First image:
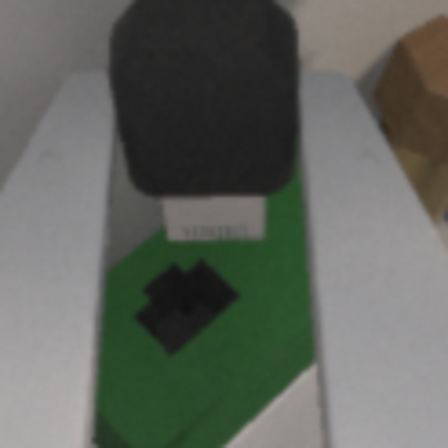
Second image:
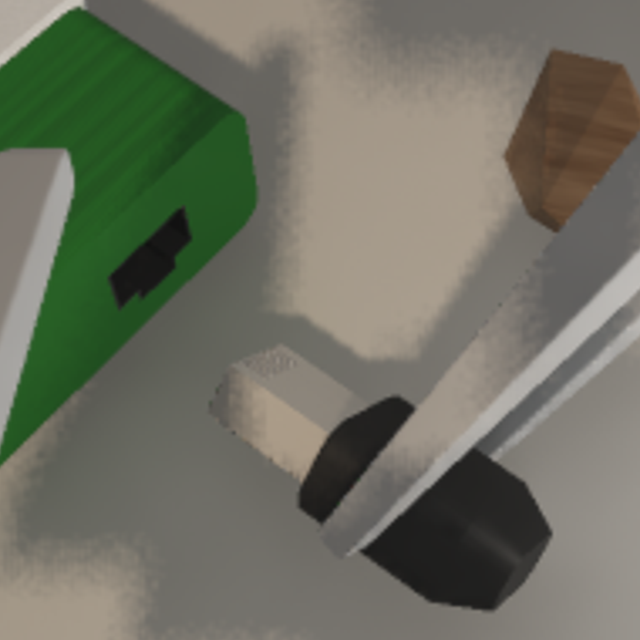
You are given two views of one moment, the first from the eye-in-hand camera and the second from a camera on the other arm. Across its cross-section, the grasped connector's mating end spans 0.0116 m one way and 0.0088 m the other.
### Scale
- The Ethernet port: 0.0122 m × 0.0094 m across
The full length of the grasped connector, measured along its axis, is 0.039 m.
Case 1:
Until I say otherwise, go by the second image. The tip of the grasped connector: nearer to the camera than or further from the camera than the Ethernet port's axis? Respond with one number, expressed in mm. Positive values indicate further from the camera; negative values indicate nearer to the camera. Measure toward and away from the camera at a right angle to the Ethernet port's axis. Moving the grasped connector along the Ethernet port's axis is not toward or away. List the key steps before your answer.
The second image: tip at (244, 376), Ethernet port at (151, 257)
The first image: tip at (216, 216), Ethernet port at (187, 306)
Let g be the gap along the axis, d the offset away from the second image's camera, and s the offset downward in the second image
s ≈ 4.9 mm
In the second image it looks 16.5 mm out along the axis: 0.89 g + 0.45 d - 0.01 s = 16.5
In the first image it looks 4.0 mm across the axis (right is positive): -0.86 d + 0.5 s = 4.0
Solving: g = 19.5 mm, d = -1.8 mm
Final answer: -1.8

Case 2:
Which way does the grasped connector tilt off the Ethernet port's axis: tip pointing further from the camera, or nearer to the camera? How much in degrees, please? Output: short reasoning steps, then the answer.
Tip at (244, 376)
30 mm back along its center line: (453, 523)
If it were straight, that would be at (448, 525)
The difference has a component of 2.7 px further from the camera
At about 2.08 px/mm, that's 2.7 / 2.08 = 1.3 mm
Its rear end leans asin(1.3 / 30) = 2° that way, so its tip points nearer to the camera
Final answer: nearer, 2°

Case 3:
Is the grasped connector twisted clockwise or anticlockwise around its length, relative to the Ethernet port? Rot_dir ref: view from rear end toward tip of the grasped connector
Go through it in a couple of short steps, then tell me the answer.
Across its tip, its midline runs from (229, 406) to (259, 344)
Matched to the Ethernet port, that would run from (246, 392) to (241, 358)
So it's rolled about 43° clockwise
Final answer: clockwise

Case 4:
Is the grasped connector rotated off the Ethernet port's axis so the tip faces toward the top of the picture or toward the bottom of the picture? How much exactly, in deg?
down, 1°

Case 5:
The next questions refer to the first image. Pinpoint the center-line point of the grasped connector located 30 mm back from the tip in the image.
(205, 73)

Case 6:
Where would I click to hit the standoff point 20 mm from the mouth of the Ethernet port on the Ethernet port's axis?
(184, 239)

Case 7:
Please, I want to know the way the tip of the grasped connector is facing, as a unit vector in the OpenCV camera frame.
[0.05, 0.52, 0.85]

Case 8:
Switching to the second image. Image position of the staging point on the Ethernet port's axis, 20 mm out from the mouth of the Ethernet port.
(277, 348)

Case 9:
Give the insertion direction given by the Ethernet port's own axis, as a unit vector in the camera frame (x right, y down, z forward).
[-0.80, -0.53, 0.28]

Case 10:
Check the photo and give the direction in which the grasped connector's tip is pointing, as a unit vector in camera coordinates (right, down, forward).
[-0.81, -0.53, 0.24]

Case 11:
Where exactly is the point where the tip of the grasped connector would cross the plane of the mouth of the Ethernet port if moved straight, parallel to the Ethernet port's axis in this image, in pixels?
(120, 286)

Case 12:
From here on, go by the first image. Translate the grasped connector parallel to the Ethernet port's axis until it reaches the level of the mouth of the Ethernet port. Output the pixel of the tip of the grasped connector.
(215, 282)
